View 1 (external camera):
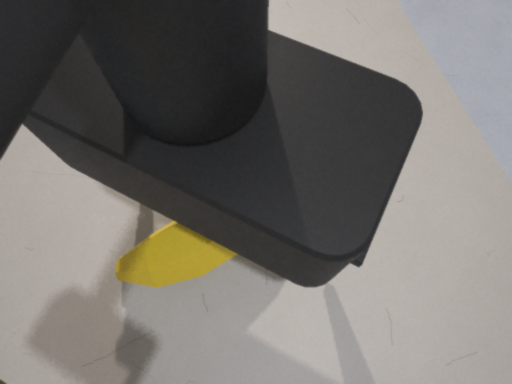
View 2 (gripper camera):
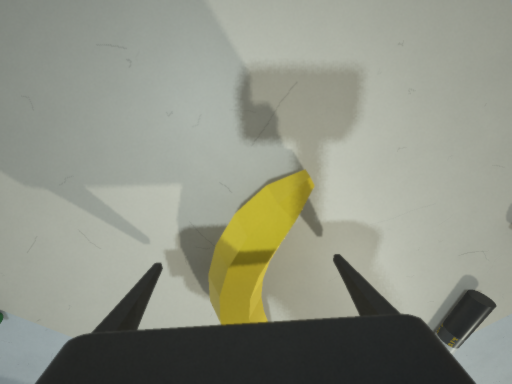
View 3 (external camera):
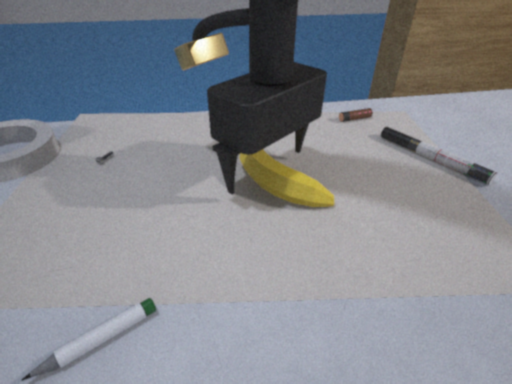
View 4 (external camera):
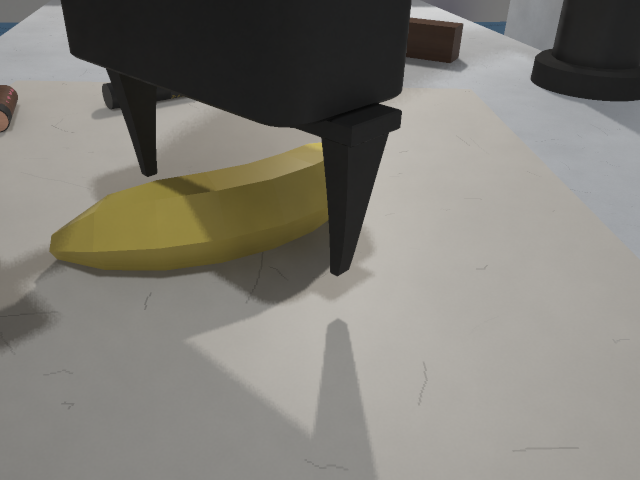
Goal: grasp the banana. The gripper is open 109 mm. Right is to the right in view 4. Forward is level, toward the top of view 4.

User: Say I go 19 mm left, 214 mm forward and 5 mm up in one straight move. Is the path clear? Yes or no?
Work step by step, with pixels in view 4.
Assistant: Path of the gripper's tip: (231, 216) to (244, 68)
Height above the table: 10 mm to 15 mm
After 37 mm, a finger hits the banana at (330, 205).
Answer: No
